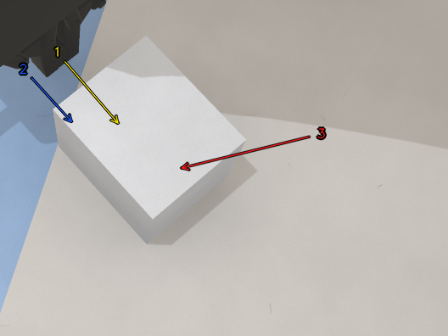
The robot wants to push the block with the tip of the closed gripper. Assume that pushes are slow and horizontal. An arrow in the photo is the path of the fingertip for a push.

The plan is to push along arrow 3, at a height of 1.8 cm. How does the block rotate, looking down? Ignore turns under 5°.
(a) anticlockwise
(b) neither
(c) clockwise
c
